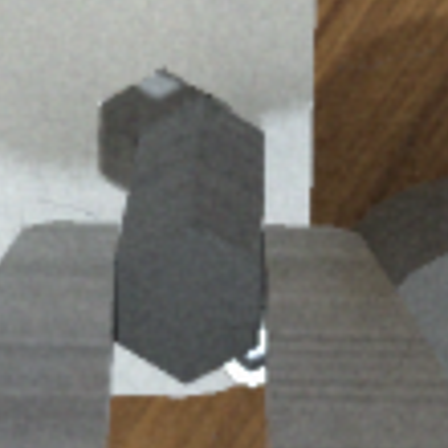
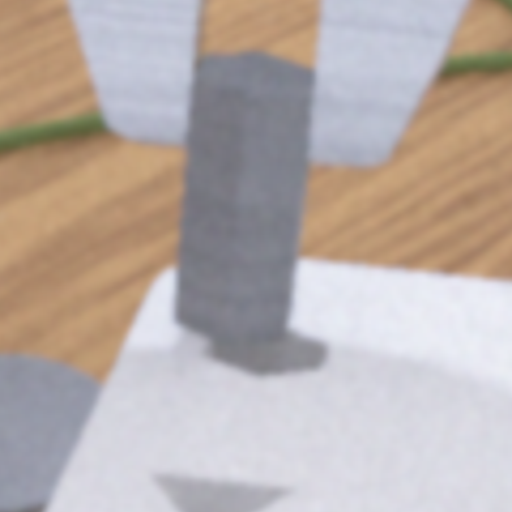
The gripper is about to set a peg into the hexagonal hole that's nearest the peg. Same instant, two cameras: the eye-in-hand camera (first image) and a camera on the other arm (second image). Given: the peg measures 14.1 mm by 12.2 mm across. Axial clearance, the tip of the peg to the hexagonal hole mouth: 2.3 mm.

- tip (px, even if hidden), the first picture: (202, 163)
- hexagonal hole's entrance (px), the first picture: (162, 140)
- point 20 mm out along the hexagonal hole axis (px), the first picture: (156, 236)
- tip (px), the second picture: (232, 320)
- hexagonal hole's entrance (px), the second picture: (267, 348)
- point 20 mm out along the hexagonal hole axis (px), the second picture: (278, 172)
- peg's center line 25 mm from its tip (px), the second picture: (254, 99)
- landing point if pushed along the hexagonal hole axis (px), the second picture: (231, 340)
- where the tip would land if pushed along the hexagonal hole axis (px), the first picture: (203, 153)

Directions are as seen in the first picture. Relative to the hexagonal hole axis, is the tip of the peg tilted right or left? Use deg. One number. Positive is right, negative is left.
3

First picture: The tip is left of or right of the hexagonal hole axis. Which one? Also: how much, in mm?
right, 4 mm

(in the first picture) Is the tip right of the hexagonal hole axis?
yes

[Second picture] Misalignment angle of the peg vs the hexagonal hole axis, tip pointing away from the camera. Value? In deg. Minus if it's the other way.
1

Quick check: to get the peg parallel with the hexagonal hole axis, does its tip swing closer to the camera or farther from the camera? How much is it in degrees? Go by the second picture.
closer, 1°
